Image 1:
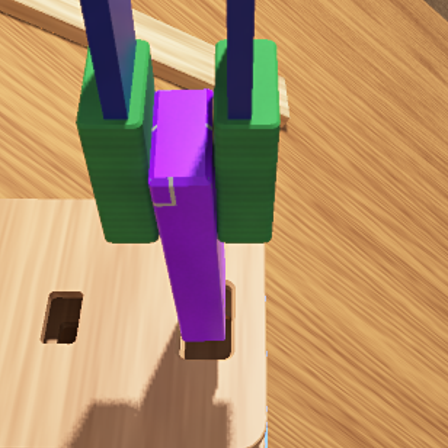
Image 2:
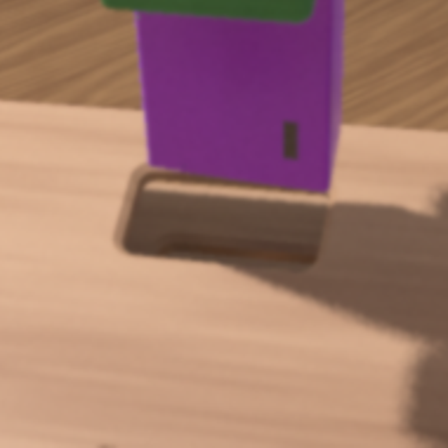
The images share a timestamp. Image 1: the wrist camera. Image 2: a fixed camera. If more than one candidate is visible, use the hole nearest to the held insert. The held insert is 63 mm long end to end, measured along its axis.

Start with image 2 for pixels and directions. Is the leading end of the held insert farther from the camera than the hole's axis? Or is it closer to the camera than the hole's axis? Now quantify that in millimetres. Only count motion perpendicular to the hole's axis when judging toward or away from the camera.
Closer, 1 mm
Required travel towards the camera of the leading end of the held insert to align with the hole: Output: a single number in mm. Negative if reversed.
-1
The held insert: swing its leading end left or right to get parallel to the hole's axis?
Right
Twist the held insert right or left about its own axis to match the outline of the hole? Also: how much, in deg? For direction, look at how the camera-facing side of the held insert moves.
Left, 1 degree
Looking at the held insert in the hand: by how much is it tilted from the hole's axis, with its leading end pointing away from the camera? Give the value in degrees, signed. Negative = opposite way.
4
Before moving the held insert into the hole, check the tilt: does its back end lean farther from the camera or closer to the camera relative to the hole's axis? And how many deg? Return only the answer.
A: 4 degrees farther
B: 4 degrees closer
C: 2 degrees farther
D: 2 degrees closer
B
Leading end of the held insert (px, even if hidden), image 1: (204, 304)
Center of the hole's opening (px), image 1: (206, 318)
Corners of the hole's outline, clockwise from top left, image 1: (183, 281), (232, 282), (230, 358), (178, 357)
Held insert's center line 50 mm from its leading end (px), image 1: (187, 180)
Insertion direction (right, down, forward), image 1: [0.00, 0.55, 0.83]
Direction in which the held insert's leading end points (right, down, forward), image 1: [0.03, 0.45, 0.89]
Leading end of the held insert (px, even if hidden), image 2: (244, 149)
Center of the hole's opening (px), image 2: (224, 214)
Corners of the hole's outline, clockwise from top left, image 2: (140, 164), (331, 179), (314, 268), (116, 249)
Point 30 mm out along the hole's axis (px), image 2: (188, 54)
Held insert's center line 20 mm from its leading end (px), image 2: (241, 43)
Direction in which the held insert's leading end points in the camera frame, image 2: [0.10, 0.71, 0.70]
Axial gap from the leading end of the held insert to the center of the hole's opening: 13 mm
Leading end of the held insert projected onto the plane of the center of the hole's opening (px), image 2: (258, 216)
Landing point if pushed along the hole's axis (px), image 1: (206, 331)
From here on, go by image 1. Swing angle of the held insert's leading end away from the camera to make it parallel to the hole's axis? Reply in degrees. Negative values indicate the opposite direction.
-7
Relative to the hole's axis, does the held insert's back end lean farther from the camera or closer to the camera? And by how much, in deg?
Closer, 7 degrees
